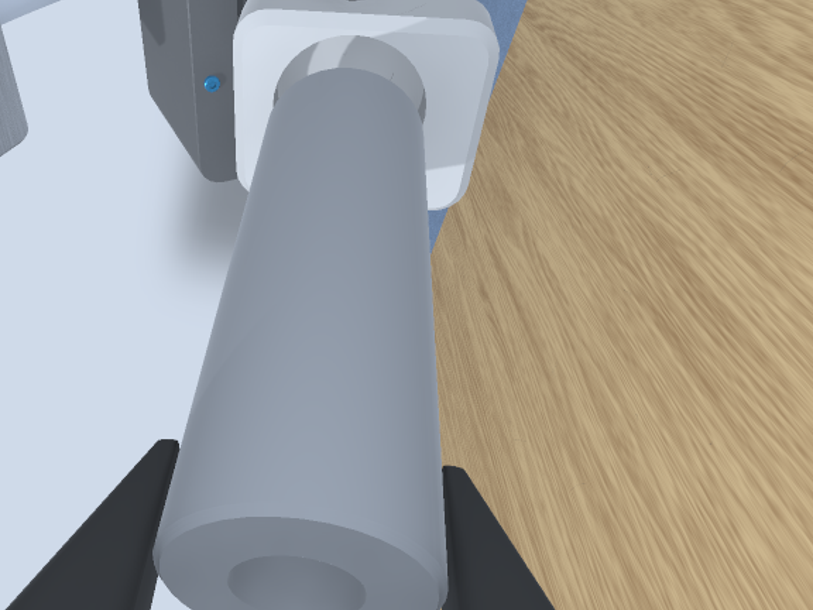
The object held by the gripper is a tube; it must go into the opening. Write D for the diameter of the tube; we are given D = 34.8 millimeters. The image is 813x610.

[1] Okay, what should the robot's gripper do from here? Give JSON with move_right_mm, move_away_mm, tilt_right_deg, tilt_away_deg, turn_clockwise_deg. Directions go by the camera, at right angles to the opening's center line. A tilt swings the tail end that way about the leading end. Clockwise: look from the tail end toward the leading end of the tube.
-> {"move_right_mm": 0.7, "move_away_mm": -2.2, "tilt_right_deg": 1, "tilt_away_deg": 0, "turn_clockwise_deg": 0}
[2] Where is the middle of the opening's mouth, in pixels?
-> (348, 110)
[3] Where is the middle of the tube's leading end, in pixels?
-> (343, 143)
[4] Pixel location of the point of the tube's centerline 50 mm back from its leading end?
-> (327, 295)
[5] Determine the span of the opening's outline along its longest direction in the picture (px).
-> 153 px
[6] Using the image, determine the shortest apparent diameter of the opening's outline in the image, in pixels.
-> 139 px
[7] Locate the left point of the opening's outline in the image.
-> (273, 107)
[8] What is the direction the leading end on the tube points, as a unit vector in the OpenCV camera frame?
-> [0.12, -0.68, 0.72]
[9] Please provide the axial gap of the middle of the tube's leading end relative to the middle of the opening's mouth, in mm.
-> 10.8 mm
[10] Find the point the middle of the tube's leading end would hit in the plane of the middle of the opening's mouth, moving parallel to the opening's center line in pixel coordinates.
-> (345, 118)
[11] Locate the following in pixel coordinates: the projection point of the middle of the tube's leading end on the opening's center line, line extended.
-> (347, 134)
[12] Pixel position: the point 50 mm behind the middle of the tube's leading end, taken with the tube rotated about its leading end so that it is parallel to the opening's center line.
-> (334, 296)
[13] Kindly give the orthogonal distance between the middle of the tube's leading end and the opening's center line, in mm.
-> 2.3 mm
